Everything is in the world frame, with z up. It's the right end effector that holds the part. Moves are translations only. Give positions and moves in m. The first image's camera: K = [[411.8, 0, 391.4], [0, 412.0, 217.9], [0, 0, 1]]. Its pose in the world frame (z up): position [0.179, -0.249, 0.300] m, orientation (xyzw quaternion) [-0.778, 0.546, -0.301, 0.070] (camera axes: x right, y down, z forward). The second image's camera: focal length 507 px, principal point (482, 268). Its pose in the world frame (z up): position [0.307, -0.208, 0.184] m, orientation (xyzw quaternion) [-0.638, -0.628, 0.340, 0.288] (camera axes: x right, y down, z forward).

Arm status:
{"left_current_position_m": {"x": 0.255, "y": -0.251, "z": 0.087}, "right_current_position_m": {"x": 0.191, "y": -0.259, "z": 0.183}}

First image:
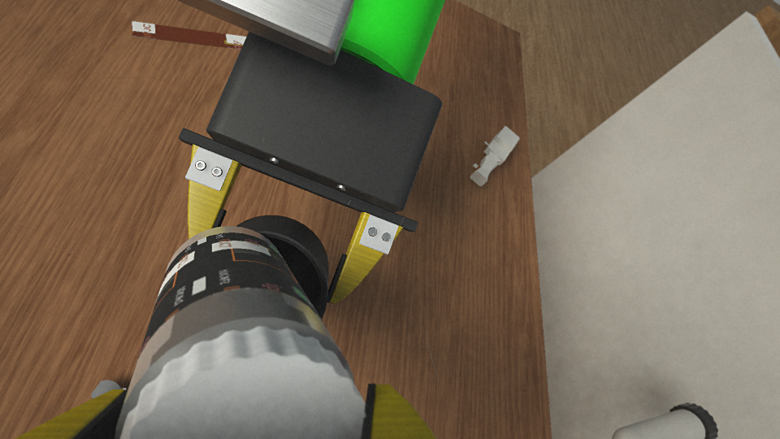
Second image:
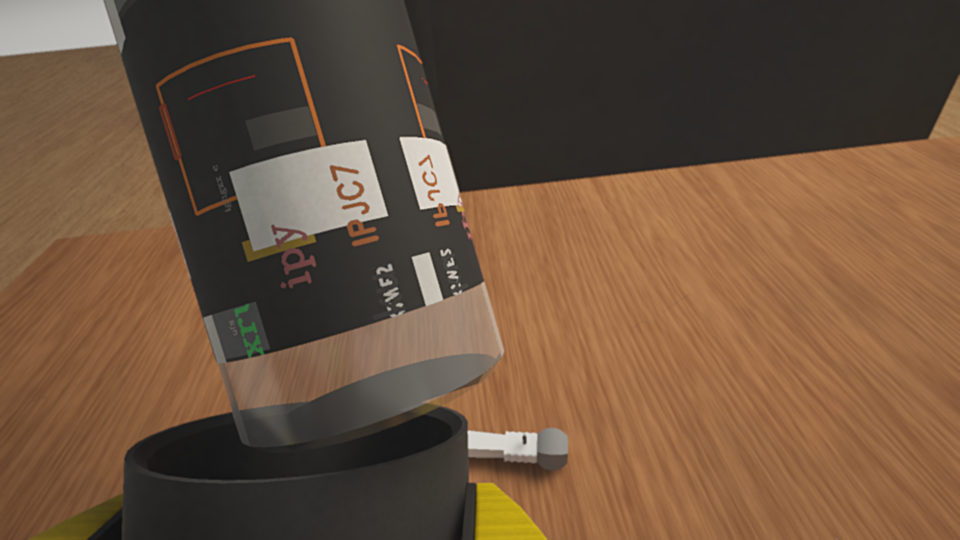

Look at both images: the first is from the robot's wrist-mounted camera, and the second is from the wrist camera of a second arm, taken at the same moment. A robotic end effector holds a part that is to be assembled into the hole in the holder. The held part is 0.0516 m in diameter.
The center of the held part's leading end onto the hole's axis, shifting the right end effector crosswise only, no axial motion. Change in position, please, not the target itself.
{"x": -0.004, "y": -0.016, "z": -0.003}
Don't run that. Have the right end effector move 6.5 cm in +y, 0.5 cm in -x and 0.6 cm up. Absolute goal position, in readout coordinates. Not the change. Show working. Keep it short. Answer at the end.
Now at {"x": 0.191, "y": -0.259, "z": 0.183}
Move by {"x": -0.005, "y": 0.065, "z": 0.006}
x: 0.191 - 0.005 = 0.186
y: -0.259 + 0.065 = -0.194
z: 0.183 + 0.006 = 0.189
Answer: {"x": 0.186, "y": -0.194, "z": 0.189}
